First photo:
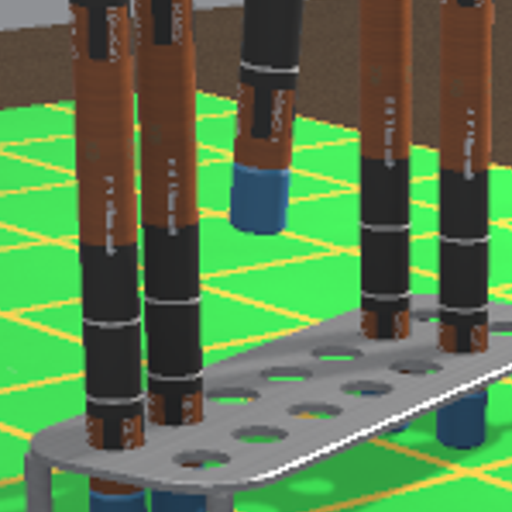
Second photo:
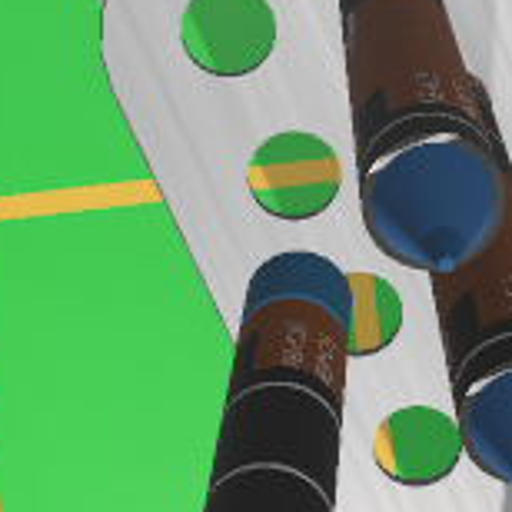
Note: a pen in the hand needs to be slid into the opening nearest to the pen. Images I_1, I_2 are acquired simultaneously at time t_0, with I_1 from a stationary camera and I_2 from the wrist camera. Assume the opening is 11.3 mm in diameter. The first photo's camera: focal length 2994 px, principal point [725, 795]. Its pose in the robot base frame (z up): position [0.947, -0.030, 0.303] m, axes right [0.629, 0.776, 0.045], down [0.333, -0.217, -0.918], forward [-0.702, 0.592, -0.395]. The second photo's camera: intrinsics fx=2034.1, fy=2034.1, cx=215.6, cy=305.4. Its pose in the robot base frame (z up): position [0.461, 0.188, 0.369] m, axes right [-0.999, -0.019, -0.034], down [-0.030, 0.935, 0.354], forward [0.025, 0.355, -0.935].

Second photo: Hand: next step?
Swing the pen's tail end 3.6° right and 3.8° to the near side, pivoting on its leading end. Move the pen 0.6 mm to the near side. Then slide it straight in.
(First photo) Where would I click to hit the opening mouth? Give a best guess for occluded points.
[259, 434]
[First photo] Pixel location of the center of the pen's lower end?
[257, 229]
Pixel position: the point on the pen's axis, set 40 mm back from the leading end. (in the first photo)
[273, 14]
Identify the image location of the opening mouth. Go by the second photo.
[294, 176]
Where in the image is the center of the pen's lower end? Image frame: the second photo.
[299, 295]
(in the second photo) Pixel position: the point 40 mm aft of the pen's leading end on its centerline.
[272, 488]
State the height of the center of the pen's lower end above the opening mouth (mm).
39.8 mm
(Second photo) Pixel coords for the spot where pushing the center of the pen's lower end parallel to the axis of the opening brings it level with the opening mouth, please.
[298, 180]
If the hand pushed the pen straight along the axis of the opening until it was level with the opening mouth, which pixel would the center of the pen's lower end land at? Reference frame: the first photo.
[260, 433]
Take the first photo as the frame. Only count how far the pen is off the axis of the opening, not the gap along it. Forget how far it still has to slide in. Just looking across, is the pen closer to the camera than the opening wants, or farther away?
farther away
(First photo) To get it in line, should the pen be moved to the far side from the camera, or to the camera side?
To the camera side, 0.7 mm.
